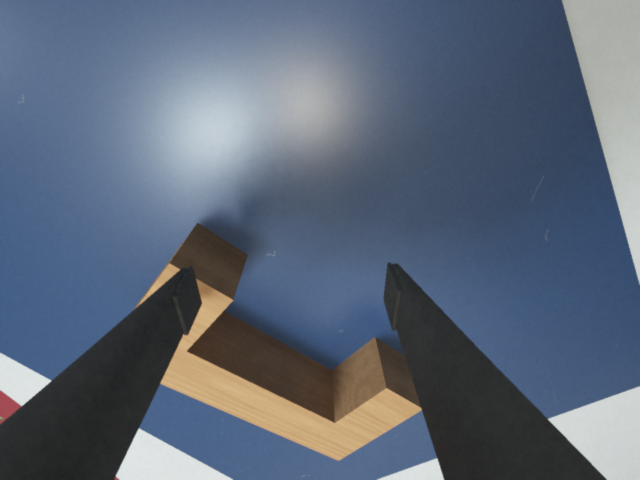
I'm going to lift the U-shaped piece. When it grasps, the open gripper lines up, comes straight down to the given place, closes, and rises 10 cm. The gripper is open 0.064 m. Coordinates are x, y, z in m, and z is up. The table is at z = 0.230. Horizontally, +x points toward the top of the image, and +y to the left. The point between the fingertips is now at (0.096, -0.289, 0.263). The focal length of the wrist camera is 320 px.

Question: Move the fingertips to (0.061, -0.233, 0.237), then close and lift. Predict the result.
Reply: It's held firmly, and lifts cleanly.
